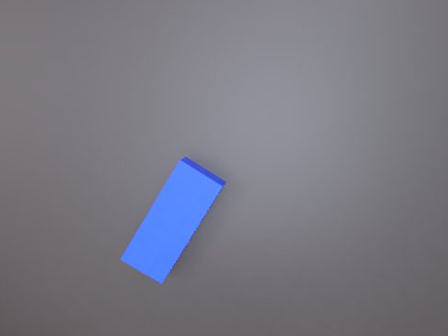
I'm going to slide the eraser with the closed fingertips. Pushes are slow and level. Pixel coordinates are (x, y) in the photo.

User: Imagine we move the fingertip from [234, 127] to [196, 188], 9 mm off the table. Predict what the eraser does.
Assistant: It slides along with almost no turn.
